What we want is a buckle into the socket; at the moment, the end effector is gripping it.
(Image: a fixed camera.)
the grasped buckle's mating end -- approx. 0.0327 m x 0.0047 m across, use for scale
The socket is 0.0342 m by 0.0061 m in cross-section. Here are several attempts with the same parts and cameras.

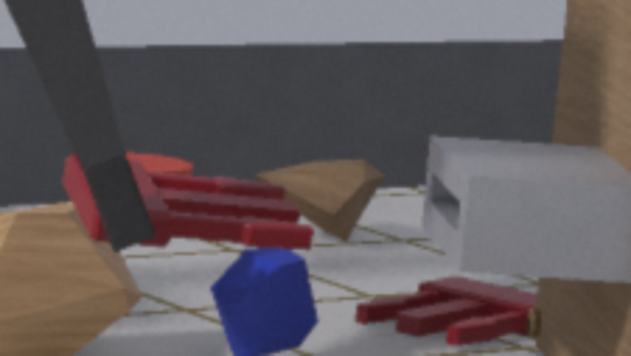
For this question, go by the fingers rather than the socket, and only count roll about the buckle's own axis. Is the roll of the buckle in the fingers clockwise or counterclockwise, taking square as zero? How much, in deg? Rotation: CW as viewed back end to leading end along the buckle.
clockwise, 8°
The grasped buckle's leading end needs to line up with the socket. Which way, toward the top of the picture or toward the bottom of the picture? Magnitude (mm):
up, 5.0 mm
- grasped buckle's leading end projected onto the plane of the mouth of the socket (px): (427, 225)
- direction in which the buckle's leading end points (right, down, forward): [0.97, 0.09, 0.24]

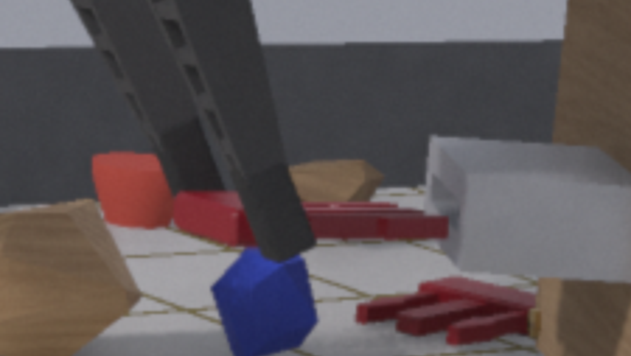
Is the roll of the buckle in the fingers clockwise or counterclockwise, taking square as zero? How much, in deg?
0°
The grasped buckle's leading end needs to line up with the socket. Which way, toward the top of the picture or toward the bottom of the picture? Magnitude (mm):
up, 4.1 mm
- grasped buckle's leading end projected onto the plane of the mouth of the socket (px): (447, 222)
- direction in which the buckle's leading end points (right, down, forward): [0.95, 0.00, 0.32]

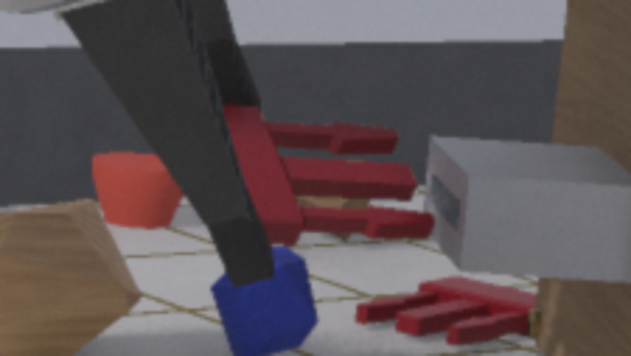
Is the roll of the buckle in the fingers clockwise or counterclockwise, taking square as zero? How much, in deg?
counterclockwise, 1°
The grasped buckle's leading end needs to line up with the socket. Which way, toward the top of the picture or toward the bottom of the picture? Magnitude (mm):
down, 3.4 mm
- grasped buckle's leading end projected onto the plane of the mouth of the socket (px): (428, 184)
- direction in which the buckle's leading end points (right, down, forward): [0.93, 0.04, 0.37]

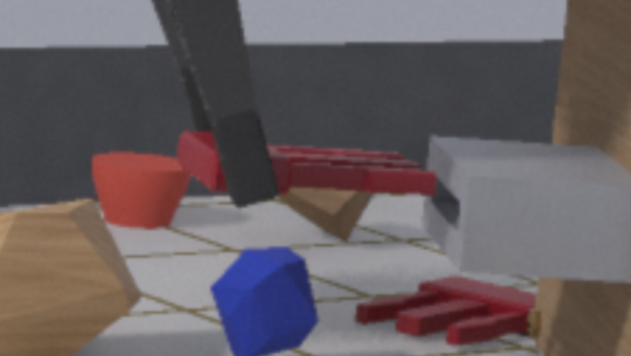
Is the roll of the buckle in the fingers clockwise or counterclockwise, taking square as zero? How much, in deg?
0°
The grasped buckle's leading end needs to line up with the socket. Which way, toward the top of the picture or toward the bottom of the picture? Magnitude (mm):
down, 5.2 mm
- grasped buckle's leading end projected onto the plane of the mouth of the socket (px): (444, 176)
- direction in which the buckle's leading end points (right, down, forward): [0.98, 0.06, 0.20]

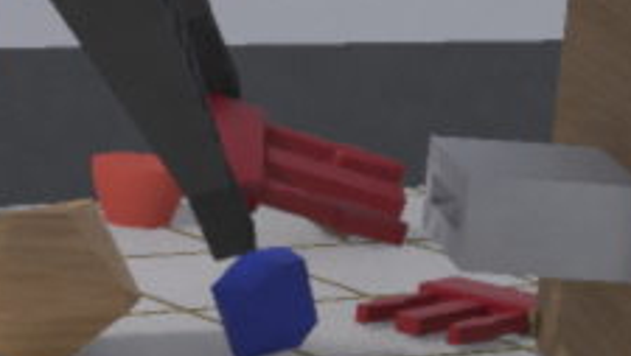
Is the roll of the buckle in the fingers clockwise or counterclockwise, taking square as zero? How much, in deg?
counterclockwise, 11°
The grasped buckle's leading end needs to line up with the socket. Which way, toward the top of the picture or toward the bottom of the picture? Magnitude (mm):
up, 1.2 mm
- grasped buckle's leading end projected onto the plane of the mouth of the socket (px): (446, 208)
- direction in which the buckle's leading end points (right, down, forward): [0.95, 0.28, 0.12]

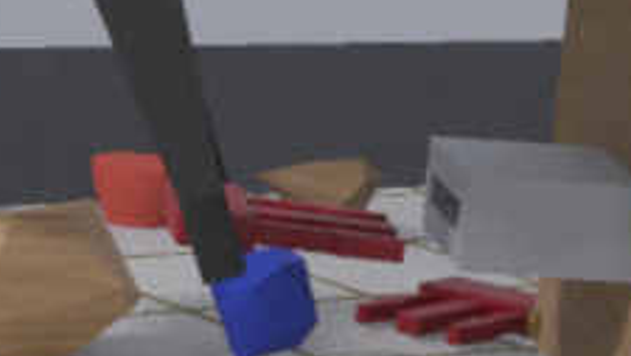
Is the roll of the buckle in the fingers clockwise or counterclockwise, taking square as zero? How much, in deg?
counterclockwise, 7°
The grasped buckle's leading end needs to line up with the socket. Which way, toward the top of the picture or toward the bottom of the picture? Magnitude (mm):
up, 7.9 mm
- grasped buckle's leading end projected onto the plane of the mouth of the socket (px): (440, 240)
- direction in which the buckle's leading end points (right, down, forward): [0.99, 0.12, 0.10]

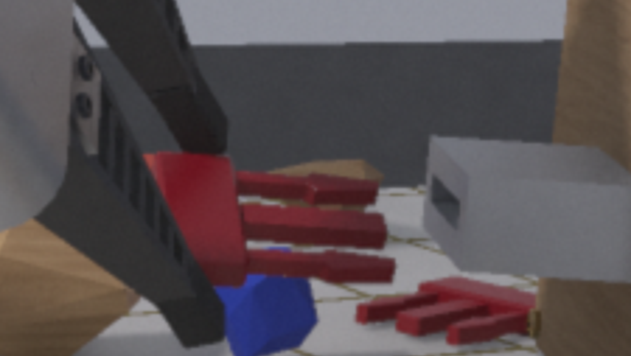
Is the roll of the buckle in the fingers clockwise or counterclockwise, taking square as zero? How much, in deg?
counterclockwise, 20°
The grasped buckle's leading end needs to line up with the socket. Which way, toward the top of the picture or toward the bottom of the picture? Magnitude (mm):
up, 6.7 mm
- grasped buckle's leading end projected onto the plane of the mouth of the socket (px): (442, 235)
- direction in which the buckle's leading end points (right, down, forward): [0.98, 0.07, 0.16]

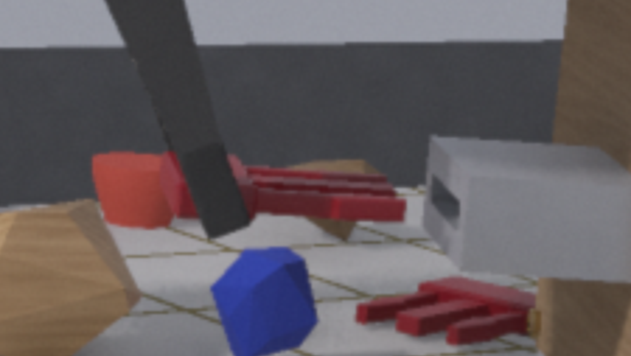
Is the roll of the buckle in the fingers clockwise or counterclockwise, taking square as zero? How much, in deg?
0°
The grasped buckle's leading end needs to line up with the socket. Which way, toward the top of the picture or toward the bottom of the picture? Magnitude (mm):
0.0 mm
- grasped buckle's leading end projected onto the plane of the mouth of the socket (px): (444, 202)
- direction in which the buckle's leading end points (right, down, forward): [0.99, 0.06, 0.11]
